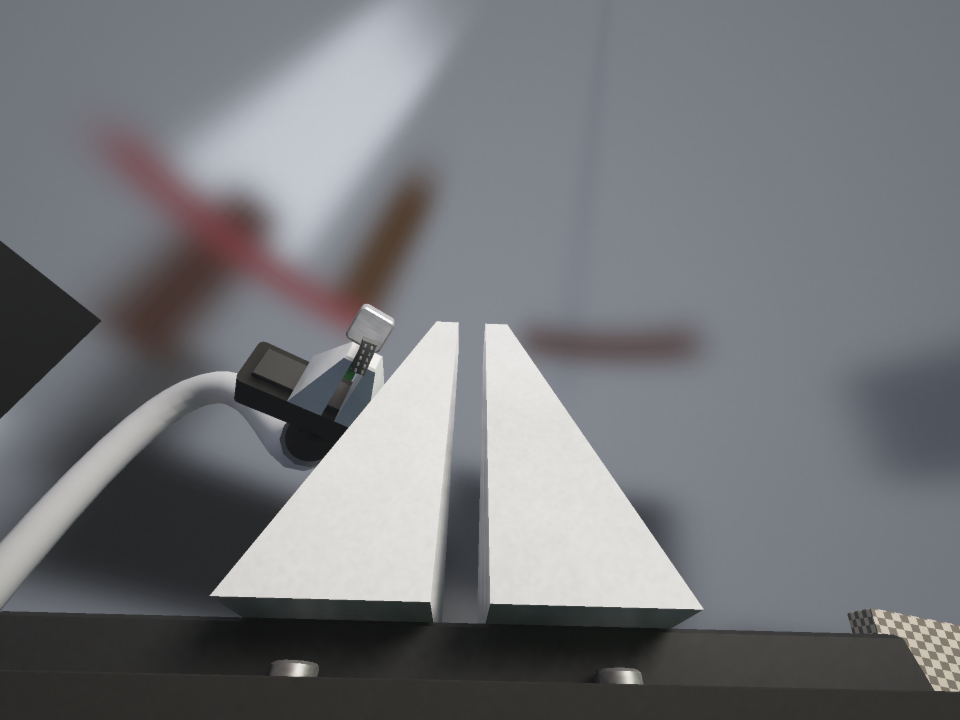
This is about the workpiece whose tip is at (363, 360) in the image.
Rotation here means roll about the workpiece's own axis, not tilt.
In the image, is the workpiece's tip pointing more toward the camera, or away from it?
Toward

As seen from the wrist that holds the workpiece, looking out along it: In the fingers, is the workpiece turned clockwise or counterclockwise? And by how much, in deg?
6° clockwise

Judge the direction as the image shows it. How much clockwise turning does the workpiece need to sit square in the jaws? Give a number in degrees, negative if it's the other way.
6
